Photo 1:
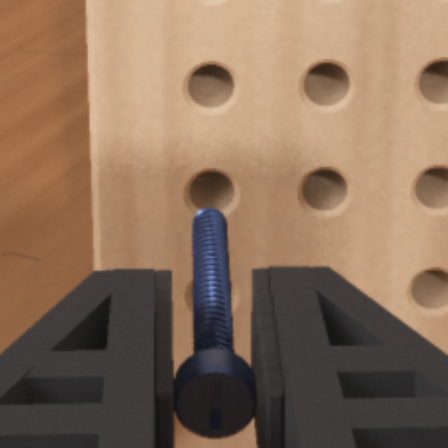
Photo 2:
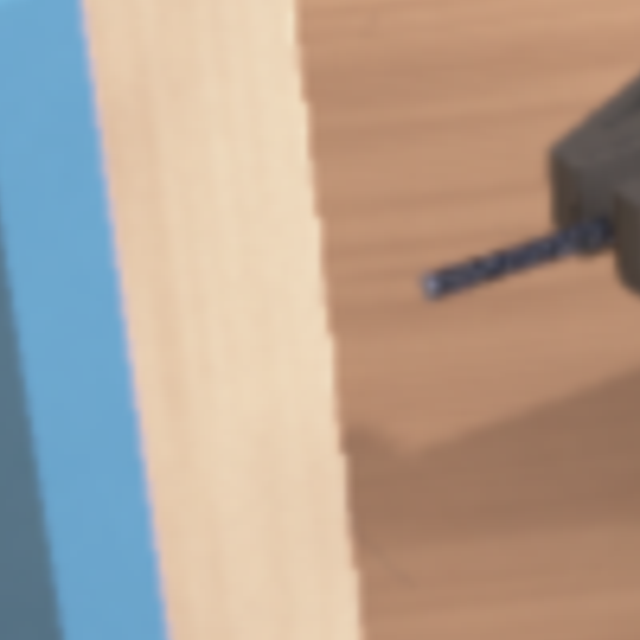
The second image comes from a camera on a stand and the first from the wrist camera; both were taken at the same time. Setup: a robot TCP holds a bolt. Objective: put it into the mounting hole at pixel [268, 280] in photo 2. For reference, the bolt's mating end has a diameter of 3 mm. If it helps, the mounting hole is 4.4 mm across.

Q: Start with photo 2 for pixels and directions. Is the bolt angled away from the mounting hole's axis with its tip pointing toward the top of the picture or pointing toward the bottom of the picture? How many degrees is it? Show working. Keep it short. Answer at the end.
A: Tip at (426, 288)
10 mm back along its center line: (518, 258)
If it were straight, that would be at (517, 257)
The difference has a component of 1.9 px toward the bottom of the picture
At about 10.65 px/mm, that's 1.9 / 10.65 = 0.2 mm
Its back end leans asin(0.2 / 10) = 1° that way, so its tip points toward the top of the picture
=> 1 degree up
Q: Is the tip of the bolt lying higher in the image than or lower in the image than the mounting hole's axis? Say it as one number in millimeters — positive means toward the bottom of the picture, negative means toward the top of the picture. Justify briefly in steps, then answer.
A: Tip at (426, 288), mounting hole at (268, 280)
Gap along the axis ≈ 16.0 mm
Pushed straight in, it lands at (278, 338)
Its miss has a component of 58.2 px toward the bottom of the picture
Scale that way ≈ 10.97 px/mm
Offset = 58.2 / 10.97 = 5.3 mm
=> +5.3
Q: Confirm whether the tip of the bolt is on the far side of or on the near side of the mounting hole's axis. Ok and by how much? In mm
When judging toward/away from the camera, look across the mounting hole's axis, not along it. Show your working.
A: Photo 2: tip at (426, 288), mounting hole at (268, 280)
Photo 1: tip at (209, 222), mounting hole at (211, 88)
Let g be the gap along the axis, d the offset away from photo 2's camera, and s the offset downward in photo 2
s ≈ 5.3 mm
In photo 2 it looks 13.8 mm out along the axis: 0.92 g - 0.4 d = 13.8
In photo 1 it looks -1.1 mm across the axis (right is positive): 0.84 d - 0.55 s = -1.1
Solving: g = 15.9 mm, d = 2.2 mm
=> 2.2 mm to the far side
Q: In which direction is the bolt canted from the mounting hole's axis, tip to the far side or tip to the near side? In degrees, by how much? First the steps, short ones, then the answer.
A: Tip at (426, 288)
10 mm back along its center line: (518, 258)
If it were straight, that would be at (517, 257)
The difference has a component of 0.4 px to the near side
At about 4.72 px/mm, that's 0.4 / 4.72 = 0.1 mm
Its back end leans asin(0.1 / 10) = 1° that way, so its tip points to the far side
=> 1 degree to the far side
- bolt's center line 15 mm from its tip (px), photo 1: (212, 315)
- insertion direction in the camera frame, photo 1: [-0.02, -0.29, 0.96]
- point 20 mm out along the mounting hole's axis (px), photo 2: (454, 218)
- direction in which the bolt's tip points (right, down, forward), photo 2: [-0.85, 0.33, -0.41]
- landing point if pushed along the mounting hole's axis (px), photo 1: (204, 145)
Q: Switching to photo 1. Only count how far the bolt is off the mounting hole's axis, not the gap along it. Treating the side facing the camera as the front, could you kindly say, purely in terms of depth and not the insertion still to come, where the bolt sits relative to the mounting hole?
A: Behind it
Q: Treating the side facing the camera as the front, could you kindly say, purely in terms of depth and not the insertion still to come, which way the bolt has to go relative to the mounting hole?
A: Toward the front
